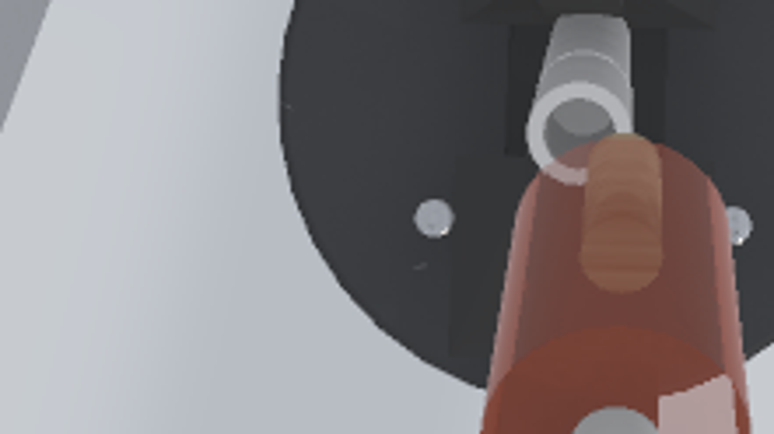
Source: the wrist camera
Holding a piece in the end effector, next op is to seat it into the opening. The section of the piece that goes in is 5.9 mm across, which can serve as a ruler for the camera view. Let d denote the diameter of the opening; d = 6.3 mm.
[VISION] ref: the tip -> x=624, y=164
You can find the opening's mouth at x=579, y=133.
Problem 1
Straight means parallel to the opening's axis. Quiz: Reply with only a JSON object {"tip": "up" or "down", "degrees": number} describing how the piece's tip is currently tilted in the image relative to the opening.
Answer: {"tip": "up", "degrees": 9.6}
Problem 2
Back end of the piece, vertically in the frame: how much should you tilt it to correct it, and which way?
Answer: 9.6°, up
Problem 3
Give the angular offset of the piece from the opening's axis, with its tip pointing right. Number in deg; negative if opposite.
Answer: 0.6
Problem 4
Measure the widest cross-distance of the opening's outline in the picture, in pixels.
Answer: 72
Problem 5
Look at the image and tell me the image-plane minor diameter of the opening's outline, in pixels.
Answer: 70
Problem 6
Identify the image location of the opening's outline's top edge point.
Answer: x=579, y=98
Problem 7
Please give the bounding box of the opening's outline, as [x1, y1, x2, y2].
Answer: [543, 98, 615, 168]
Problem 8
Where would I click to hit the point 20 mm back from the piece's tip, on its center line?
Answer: x=620, y=281
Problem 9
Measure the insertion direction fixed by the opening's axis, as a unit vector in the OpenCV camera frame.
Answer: [-0.01, -0.16, 0.99]
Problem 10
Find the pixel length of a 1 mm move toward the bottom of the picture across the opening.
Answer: 11.3
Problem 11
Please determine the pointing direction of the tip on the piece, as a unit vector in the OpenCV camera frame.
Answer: [0.00, -0.32, 0.95]
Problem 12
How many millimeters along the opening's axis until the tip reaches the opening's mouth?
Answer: Can't tell exactly when looking along the axis: probably 9 to 25 mm. A look from the side would settle it.
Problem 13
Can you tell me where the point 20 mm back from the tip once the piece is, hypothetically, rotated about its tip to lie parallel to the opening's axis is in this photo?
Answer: x=623, y=235
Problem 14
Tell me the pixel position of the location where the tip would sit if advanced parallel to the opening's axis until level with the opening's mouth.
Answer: x=624, y=132
